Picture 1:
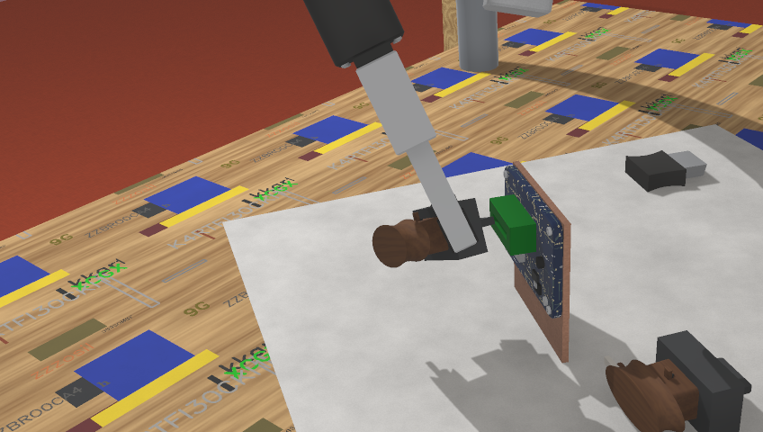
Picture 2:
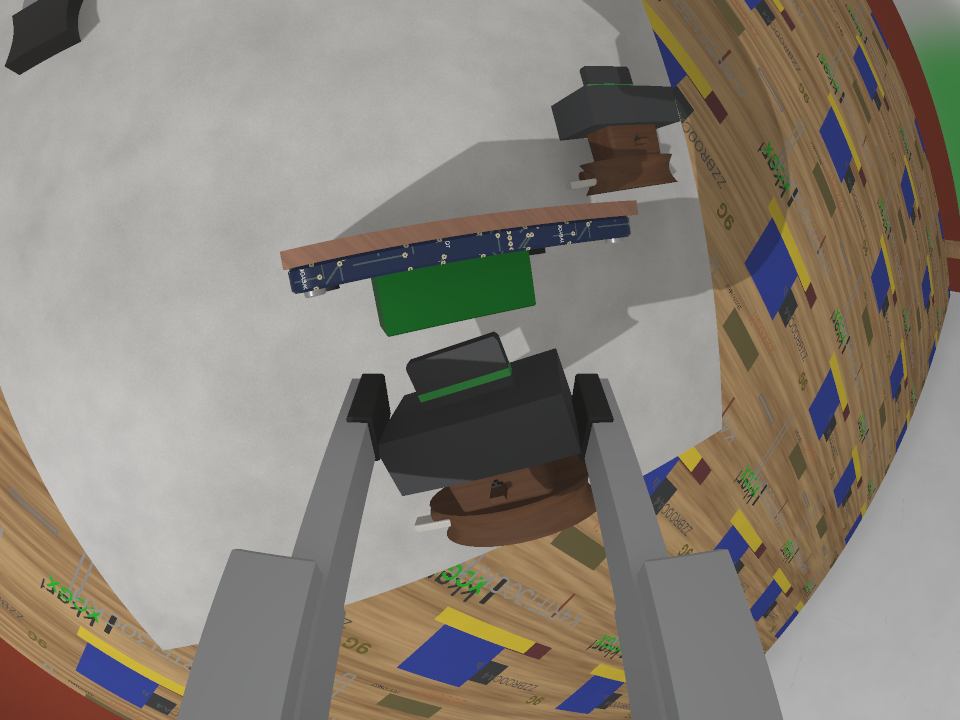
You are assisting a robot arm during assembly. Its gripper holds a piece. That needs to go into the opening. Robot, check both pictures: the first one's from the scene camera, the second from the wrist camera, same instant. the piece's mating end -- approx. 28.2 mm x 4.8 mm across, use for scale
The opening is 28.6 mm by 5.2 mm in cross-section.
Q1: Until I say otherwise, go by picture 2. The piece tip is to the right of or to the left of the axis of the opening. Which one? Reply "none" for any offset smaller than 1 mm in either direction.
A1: left
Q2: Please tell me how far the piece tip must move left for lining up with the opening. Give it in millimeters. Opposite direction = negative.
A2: -3.3
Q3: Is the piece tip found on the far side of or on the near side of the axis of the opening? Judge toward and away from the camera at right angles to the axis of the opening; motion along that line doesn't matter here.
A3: near side
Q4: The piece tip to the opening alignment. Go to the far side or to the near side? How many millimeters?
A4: far side, 3.8 mm
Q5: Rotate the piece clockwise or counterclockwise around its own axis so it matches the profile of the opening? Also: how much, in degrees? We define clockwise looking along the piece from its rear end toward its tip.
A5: clockwise, 26.8°
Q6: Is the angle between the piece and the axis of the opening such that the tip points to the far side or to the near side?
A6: near side
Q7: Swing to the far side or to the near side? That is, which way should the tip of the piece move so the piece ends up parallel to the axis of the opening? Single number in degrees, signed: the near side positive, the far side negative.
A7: -2.2
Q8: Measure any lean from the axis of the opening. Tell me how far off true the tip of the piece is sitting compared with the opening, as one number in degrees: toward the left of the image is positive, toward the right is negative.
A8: 12.6°
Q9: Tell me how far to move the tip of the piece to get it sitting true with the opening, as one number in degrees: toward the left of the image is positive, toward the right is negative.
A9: -12.6°
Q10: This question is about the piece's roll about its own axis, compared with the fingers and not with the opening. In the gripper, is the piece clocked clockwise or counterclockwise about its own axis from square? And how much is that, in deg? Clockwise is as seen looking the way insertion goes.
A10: counterclockwise, 7.3°
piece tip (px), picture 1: (484, 221)
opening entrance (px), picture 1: (499, 226)
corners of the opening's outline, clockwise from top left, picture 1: (492, 212), (506, 233), (506, 240), (492, 219)
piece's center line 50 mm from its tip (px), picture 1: (411, 240)
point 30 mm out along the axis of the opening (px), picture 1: (452, 233)
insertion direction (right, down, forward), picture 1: [0.98, -0.15, 0.13]
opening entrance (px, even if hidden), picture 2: (455, 316)
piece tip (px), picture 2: (449, 348)
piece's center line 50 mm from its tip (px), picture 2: (508, 484)
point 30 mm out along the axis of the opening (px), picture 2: (472, 412)
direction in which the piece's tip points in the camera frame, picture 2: [-0.36, -0.88, -0.31]
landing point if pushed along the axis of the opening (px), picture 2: (444, 320)
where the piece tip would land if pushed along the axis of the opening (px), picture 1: (497, 219)
